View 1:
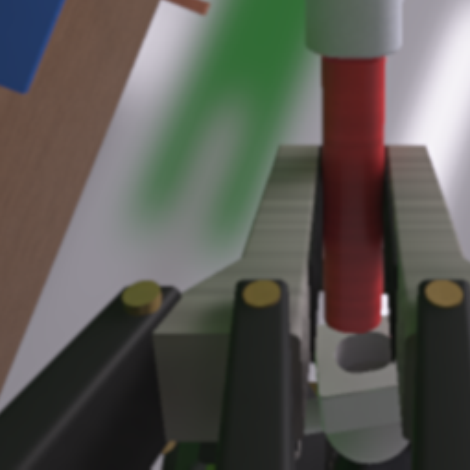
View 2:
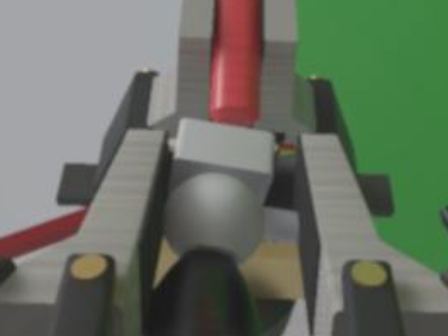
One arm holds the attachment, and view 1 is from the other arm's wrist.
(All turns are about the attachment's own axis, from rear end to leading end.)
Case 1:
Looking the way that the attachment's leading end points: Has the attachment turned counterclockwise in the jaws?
No

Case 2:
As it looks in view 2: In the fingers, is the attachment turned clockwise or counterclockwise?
Clockwise

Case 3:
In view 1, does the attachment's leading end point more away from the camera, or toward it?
Toward

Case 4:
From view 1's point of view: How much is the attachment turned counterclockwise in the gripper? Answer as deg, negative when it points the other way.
8

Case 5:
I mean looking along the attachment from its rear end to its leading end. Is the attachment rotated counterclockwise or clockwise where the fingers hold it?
Clockwise
